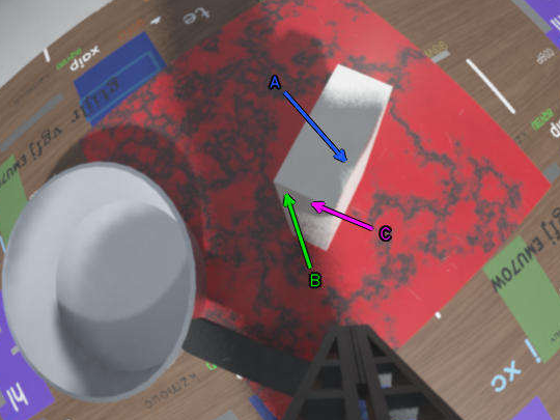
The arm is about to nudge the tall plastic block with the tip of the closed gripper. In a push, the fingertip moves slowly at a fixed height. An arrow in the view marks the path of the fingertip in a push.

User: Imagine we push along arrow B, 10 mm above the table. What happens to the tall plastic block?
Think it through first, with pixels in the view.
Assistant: The push goes from (309, 267) to (286, 195).
In the view, it goes mostly up.
The center of mass is at (331, 177). Projected to the push's height, it's at (328, 200).
The push's line passes left of the center of mass.
Pushing up, left of the center of mass, turns it clockwise.
Answer: It slides, and turns clockwise by about 40° (seen from above).
